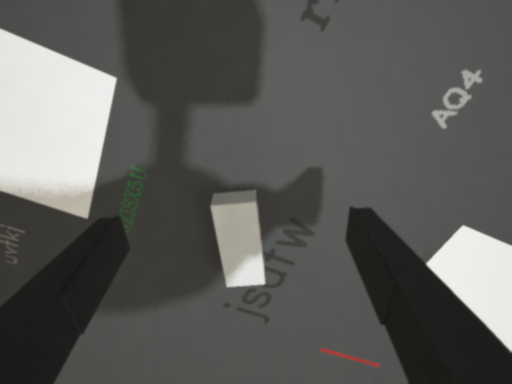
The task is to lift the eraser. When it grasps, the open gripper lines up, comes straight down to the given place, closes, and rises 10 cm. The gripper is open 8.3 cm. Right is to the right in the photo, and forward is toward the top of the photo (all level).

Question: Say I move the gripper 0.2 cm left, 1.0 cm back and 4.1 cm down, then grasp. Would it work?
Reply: Yes
